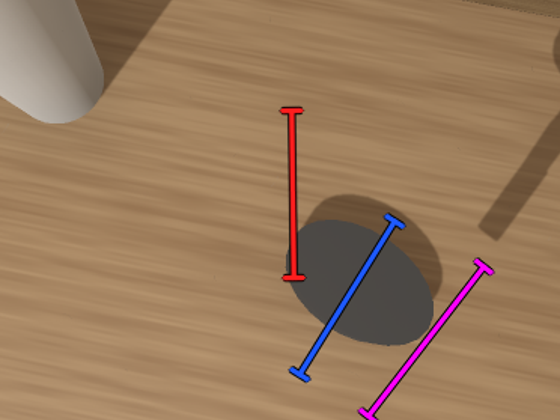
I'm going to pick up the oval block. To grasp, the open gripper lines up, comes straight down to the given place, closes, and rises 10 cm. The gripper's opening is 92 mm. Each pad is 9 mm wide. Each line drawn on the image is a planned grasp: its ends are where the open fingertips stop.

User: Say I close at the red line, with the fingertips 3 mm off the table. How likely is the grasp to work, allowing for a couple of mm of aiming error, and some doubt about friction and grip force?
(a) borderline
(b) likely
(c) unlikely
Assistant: c
